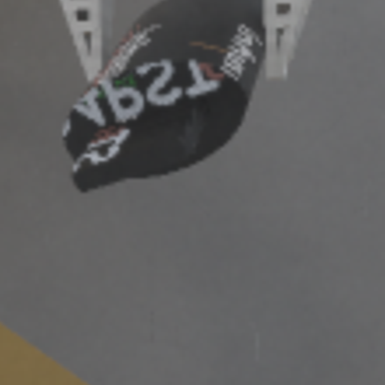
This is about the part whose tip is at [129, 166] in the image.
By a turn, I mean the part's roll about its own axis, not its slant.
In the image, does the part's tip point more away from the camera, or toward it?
toward

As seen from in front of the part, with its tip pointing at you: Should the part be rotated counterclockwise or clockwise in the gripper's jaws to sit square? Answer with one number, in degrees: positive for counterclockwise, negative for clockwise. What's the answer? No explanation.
-18

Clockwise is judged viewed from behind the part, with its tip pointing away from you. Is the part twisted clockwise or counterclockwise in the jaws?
clockwise

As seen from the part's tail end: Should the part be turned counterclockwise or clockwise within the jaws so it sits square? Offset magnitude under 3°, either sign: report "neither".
counterclockwise

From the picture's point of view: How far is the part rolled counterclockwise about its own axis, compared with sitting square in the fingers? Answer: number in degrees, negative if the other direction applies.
18
